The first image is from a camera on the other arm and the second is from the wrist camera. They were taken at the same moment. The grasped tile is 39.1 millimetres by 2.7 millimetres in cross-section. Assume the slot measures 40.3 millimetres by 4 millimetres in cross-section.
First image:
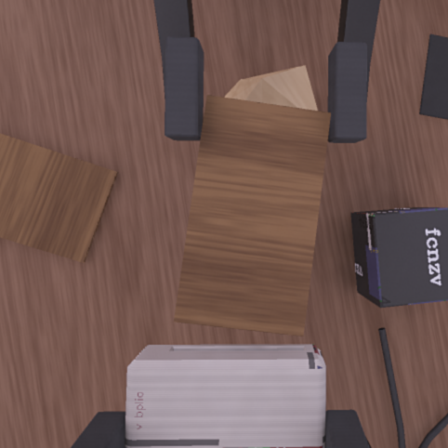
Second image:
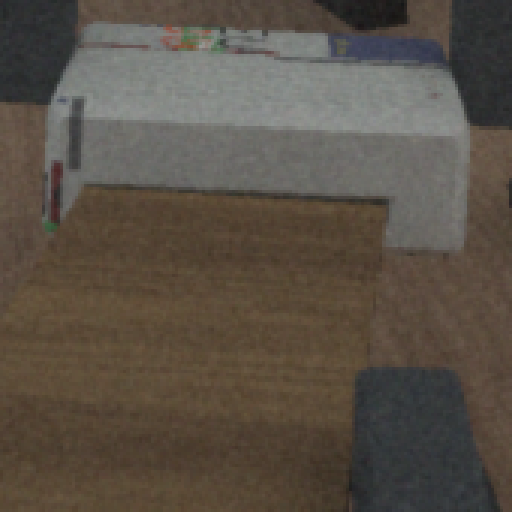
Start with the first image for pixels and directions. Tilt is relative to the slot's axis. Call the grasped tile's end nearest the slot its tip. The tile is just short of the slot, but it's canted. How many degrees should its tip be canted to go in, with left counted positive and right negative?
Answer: -7°
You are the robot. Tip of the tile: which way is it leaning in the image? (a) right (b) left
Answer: b
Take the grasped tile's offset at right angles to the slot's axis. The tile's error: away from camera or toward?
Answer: Toward the camera.
